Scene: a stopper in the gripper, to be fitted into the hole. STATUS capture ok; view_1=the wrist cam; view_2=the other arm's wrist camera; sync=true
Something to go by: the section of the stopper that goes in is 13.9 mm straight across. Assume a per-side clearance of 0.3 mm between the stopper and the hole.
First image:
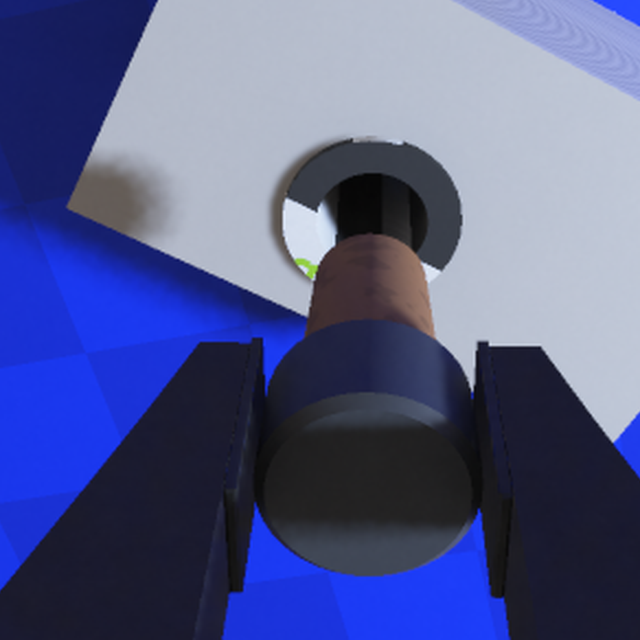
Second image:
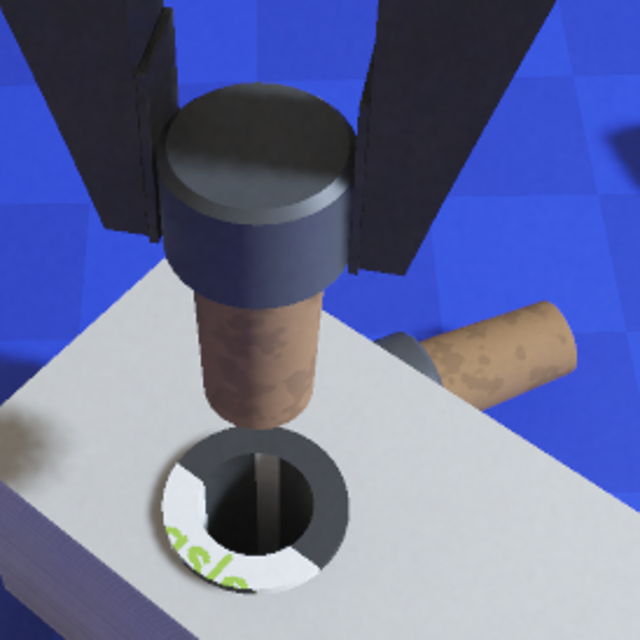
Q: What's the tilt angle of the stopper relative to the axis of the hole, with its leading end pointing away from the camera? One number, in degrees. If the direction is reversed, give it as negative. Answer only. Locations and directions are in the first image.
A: 3
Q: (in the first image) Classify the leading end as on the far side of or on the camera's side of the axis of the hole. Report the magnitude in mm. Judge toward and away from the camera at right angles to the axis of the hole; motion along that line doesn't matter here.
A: camera's side, 3.6 mm
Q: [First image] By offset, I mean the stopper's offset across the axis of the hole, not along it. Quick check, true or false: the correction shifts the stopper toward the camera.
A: False
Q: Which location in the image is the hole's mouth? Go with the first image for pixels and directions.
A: [372, 223]
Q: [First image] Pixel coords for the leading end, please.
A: [370, 284]
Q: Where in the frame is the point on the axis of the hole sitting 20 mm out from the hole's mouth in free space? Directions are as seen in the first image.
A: [371, 305]
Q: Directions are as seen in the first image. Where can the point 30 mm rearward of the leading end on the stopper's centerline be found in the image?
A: [368, 440]
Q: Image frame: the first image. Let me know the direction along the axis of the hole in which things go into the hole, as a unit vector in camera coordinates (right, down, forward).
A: [0.03, -0.53, 0.85]
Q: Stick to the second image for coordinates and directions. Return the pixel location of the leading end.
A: [258, 384]
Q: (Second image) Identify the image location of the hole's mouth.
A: [255, 503]
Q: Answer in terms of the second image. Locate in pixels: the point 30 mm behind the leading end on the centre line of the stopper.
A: [258, 202]
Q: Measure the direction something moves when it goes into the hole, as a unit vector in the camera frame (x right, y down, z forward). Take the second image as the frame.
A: [0.03, 0.62, 0.78]
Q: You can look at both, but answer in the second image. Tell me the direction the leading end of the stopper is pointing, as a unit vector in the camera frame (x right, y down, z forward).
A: [0.01, 0.66, 0.75]
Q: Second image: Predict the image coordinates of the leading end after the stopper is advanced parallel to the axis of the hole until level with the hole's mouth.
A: [260, 478]
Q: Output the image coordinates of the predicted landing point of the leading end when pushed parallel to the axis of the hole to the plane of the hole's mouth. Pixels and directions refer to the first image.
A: [371, 199]
